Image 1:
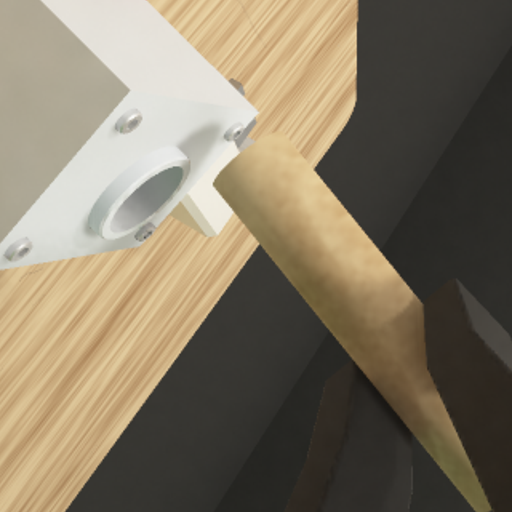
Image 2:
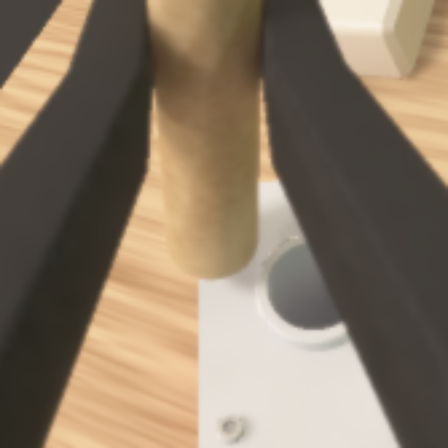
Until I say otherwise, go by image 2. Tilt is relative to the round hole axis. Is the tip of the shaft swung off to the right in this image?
No.
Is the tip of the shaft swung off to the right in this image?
No.
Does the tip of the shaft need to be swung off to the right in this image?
Yes.
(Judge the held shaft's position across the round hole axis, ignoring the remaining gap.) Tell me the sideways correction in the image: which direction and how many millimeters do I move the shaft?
Right, 16.5 mm
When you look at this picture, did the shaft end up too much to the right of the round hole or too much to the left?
left
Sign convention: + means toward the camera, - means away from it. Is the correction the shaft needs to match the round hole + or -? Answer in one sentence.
The correction is +.
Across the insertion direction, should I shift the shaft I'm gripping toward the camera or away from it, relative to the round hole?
I should shift it toward the camera.
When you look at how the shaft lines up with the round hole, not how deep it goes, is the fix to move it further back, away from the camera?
No
